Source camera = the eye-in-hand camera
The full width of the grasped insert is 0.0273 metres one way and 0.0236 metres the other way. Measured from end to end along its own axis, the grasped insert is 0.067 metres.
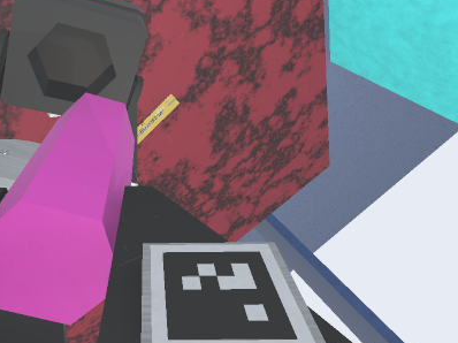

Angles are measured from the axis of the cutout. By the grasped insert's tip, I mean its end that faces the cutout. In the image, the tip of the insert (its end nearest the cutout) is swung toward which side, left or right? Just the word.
right
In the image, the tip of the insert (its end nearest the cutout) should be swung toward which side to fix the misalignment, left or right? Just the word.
left
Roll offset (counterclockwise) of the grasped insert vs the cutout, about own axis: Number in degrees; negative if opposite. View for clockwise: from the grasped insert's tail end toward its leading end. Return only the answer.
0
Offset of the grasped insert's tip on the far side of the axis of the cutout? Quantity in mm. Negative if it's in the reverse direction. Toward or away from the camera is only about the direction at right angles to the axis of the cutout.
17.5
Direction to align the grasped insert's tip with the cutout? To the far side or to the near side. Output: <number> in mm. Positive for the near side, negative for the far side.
17.5
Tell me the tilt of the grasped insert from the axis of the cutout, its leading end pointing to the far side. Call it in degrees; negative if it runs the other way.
8
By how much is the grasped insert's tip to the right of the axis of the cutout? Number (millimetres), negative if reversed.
9.3
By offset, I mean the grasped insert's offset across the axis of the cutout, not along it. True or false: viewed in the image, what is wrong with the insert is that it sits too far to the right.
True
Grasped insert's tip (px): (96, 129)
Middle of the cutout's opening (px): (73, 66)
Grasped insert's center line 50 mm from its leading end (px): (66, 212)
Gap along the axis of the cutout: 13.6 mm
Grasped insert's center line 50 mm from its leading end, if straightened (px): (98, 239)
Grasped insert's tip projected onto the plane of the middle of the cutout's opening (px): (96, 111)
